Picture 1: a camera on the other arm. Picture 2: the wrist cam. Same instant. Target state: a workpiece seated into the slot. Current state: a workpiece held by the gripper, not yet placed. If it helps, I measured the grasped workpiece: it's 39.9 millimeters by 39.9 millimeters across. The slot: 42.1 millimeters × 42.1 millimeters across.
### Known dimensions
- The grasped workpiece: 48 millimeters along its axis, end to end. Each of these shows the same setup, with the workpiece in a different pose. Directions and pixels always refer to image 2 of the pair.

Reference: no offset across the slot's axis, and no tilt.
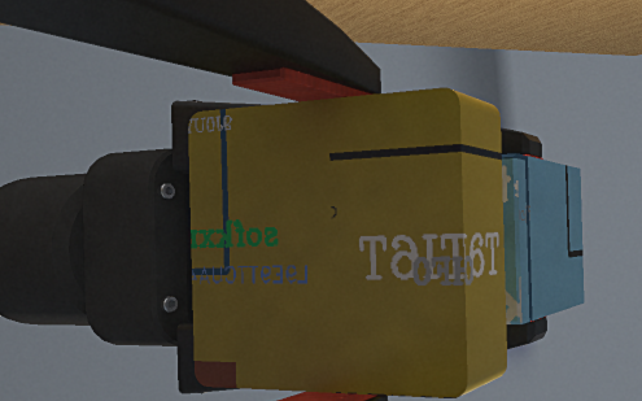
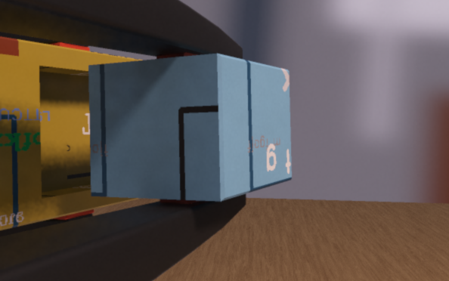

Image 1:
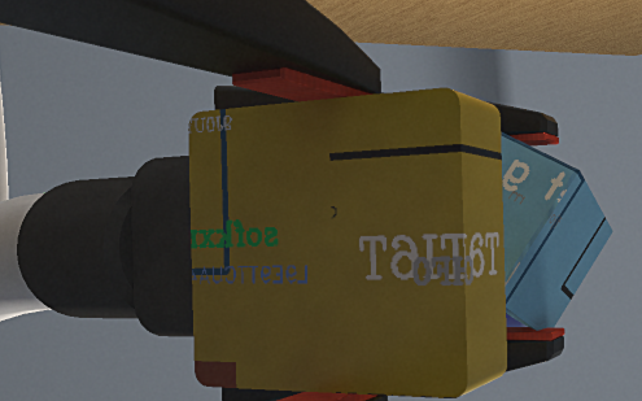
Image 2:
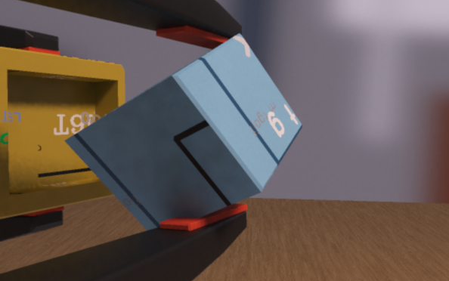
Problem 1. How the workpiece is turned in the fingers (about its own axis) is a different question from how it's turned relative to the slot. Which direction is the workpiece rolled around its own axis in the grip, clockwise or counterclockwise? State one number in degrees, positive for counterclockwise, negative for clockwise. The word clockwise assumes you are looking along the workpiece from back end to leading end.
29
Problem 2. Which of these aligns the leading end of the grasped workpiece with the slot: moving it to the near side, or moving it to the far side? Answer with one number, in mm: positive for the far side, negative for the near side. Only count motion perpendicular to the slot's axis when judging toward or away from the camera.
-1.3
